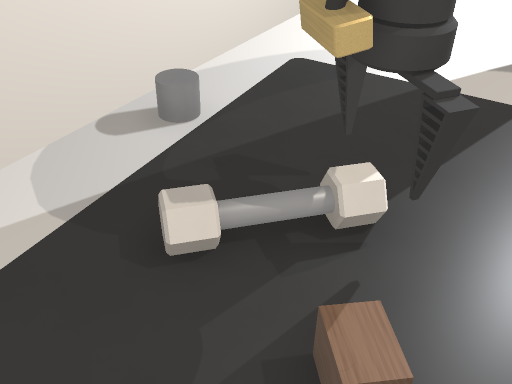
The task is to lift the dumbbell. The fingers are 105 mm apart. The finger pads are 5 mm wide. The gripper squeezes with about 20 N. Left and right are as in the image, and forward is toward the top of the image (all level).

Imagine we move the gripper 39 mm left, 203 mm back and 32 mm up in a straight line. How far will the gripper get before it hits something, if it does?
All the way
